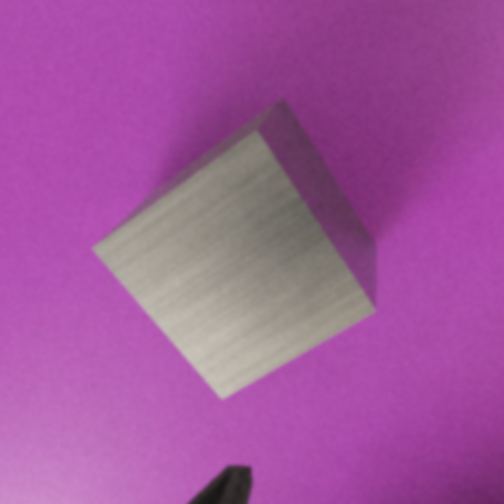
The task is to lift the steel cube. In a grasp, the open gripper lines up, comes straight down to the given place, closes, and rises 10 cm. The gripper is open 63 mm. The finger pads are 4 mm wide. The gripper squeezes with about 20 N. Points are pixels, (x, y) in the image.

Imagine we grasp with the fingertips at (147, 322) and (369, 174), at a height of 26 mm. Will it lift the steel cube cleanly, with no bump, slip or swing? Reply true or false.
true
